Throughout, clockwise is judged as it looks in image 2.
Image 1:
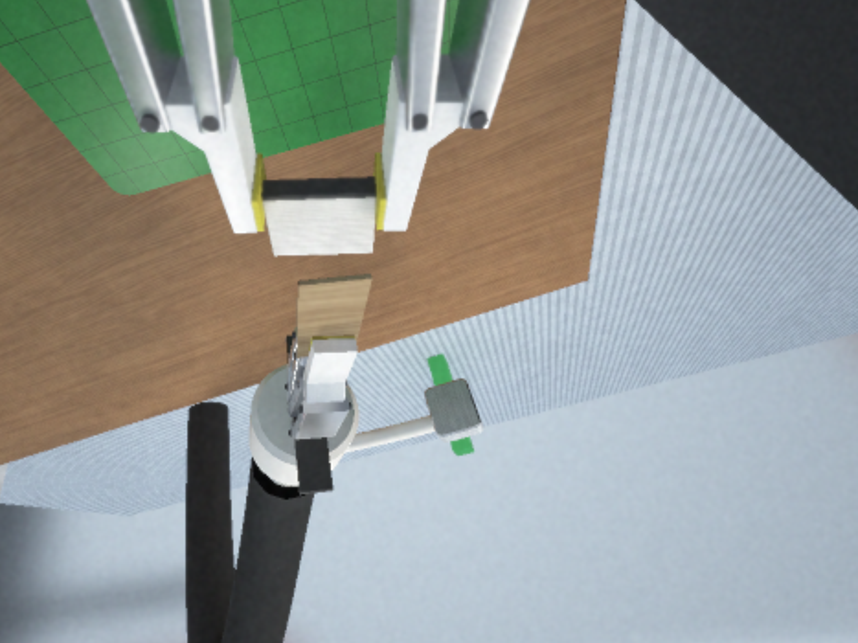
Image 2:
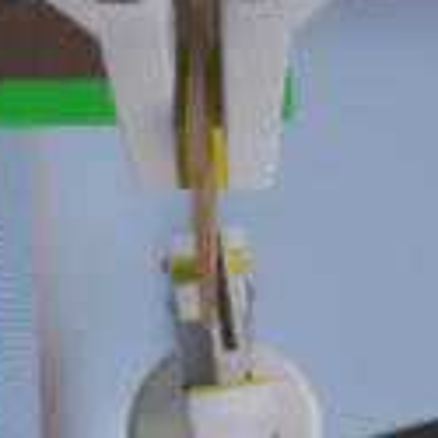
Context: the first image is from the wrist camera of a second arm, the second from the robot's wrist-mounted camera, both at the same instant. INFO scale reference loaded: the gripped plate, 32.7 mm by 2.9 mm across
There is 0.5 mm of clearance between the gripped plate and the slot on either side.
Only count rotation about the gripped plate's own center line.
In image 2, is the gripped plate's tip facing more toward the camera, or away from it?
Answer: Away
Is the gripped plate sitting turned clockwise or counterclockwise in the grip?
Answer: Clockwise
